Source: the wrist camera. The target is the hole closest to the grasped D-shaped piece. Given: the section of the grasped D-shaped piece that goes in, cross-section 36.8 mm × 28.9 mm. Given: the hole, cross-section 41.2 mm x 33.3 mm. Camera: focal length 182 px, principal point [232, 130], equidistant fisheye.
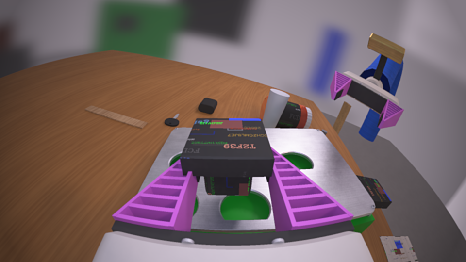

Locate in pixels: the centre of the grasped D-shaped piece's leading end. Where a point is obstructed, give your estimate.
[228, 185]
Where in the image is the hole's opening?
[245, 206]
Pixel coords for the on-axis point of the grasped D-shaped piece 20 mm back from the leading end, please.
[228, 166]
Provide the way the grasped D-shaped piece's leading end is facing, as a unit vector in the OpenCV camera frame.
[-0.01, 0.88, 0.47]
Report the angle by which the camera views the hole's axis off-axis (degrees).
38°
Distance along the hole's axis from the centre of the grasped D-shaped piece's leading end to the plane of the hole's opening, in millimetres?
16.3 mm
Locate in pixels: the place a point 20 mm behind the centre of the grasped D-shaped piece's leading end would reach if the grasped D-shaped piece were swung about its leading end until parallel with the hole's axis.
[228, 166]
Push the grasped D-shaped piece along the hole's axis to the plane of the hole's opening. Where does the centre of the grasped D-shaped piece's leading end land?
[228, 198]
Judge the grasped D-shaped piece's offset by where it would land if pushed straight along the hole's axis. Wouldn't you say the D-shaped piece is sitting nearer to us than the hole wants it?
No
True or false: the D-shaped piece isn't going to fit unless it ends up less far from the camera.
True
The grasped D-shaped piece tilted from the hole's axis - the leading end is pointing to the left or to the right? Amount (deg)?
0°
